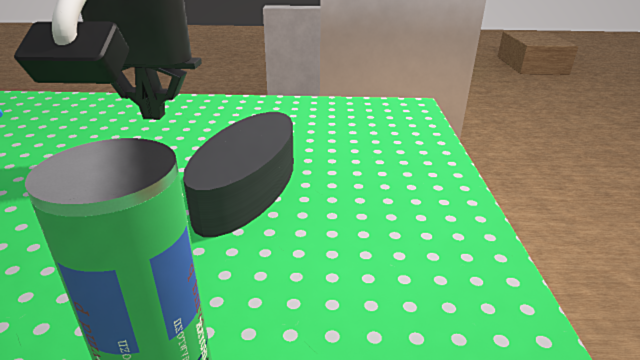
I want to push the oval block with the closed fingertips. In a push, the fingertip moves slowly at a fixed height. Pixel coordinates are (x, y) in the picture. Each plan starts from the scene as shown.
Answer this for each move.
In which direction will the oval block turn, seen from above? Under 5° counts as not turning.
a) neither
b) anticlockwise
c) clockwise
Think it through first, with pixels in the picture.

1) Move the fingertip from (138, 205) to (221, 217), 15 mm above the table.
Center of mass: (246, 165)
Looking along the push, its line passes 76 mm right of the center of mass.
Pushing on the right turns it counterclockwise.
Answer: b

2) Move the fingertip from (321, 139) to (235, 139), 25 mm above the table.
Center of mass: (246, 165)
Looking along the push, its line passes 53 mm right of the center of mass.
Pushing on the right turns it counterclockwise.
Answer: b
